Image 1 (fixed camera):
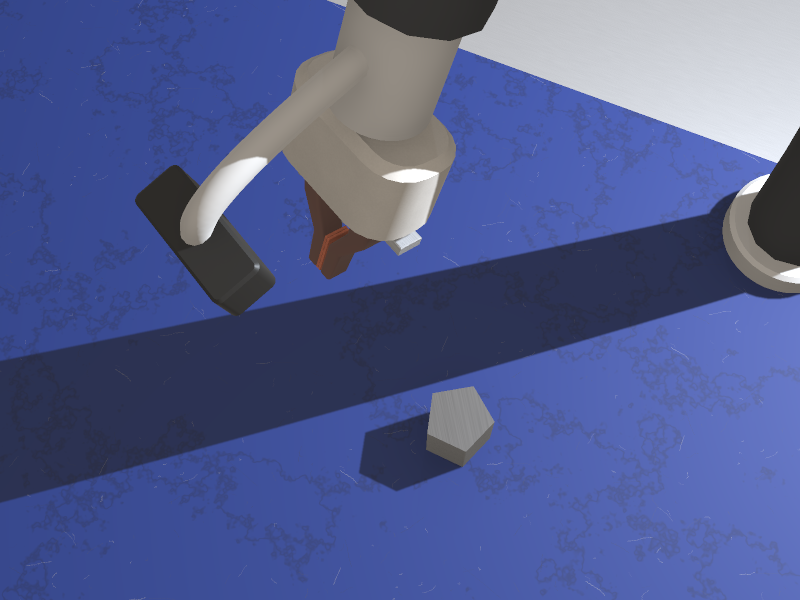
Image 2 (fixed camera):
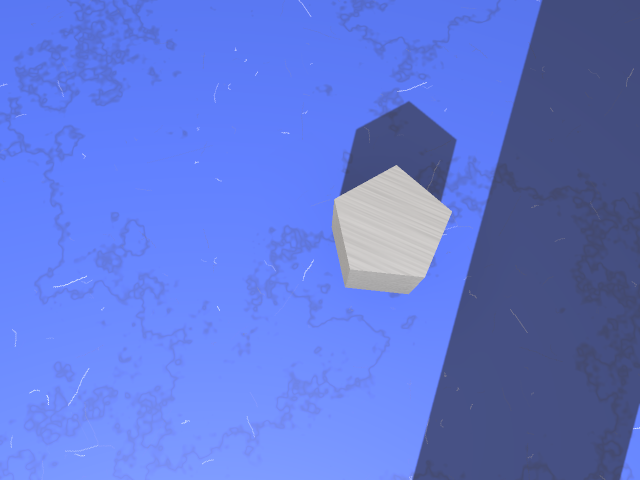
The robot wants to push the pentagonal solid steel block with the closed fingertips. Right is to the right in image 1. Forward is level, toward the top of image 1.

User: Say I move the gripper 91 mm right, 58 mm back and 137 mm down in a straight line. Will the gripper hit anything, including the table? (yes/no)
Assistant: yes
